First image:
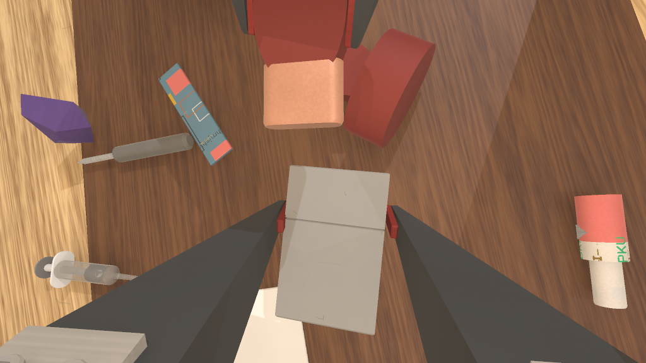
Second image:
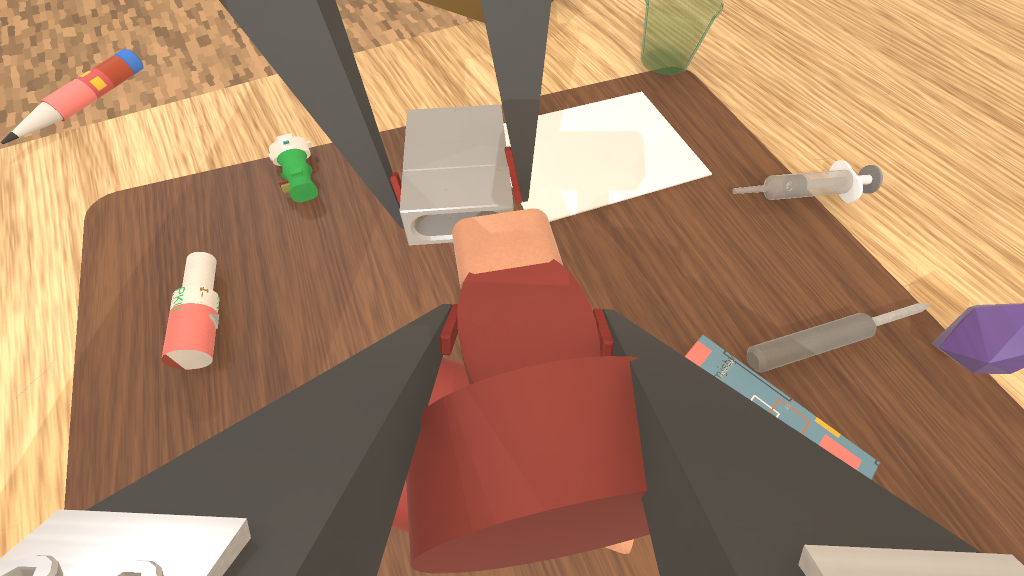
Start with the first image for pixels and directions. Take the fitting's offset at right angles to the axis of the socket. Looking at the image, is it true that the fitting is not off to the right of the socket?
Yes
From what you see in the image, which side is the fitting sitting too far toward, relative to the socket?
The left
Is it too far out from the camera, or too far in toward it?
Too far in toward the camera, 10 mm.
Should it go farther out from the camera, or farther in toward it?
Farther out from the camera, 10 mm.
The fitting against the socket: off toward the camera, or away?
toward the camera
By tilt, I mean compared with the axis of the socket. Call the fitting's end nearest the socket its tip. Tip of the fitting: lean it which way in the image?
Left
